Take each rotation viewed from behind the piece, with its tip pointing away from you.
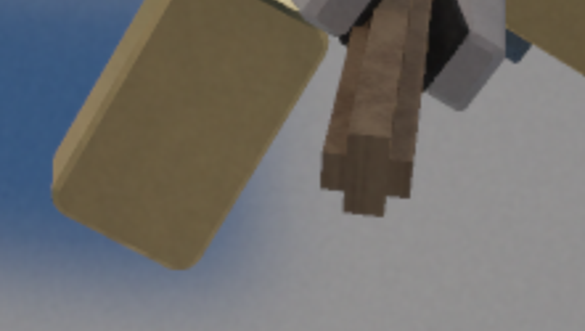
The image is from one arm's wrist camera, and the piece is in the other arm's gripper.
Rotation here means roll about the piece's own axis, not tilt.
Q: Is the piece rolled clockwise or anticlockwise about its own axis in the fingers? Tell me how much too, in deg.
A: Clockwise, 31°
